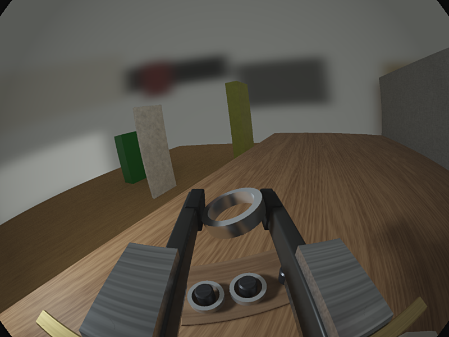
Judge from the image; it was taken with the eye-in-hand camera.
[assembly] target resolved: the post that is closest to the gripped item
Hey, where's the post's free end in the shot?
(247, 281)

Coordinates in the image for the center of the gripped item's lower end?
(236, 217)

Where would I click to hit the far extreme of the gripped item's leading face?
(235, 202)

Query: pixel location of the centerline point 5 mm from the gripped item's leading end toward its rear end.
(232, 209)

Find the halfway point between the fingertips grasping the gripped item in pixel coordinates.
(232, 200)

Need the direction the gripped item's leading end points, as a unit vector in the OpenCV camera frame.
[0.38, 0.89, 0.27]

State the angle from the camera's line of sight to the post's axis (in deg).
34

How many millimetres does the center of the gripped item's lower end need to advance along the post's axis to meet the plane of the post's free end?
83.4 mm

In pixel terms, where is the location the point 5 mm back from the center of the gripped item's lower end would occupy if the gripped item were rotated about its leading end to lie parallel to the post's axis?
(235, 209)

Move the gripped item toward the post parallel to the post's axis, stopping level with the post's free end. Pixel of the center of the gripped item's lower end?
(244, 293)

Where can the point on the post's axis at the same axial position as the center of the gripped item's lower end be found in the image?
(241, 205)

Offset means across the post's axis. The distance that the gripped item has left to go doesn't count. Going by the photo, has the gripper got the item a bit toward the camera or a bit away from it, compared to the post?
A bit toward the camera, 12.2 mm.

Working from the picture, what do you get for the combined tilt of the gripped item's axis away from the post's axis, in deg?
15
